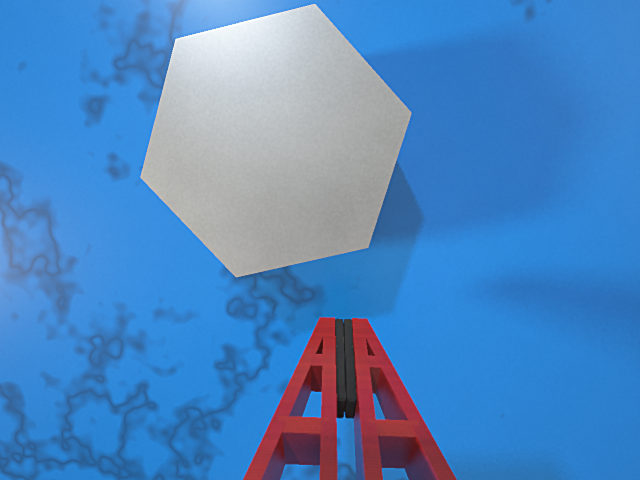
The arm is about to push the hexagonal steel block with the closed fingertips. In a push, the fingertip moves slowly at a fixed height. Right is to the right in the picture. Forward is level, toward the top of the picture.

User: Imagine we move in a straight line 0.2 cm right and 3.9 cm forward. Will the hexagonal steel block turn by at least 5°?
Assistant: Yes

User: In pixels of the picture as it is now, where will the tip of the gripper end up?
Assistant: (352, 193)

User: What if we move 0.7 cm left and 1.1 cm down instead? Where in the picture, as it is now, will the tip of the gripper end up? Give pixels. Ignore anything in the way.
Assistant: (319, 316)

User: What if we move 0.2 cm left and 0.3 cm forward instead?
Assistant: (334, 317)

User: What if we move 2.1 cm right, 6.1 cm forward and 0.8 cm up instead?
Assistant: (430, 101)

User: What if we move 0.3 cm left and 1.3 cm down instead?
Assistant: (333, 313)

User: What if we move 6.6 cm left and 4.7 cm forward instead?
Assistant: (108, 165)

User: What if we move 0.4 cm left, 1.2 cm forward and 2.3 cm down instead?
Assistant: (327, 273)

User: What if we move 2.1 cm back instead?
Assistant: (342, 395)
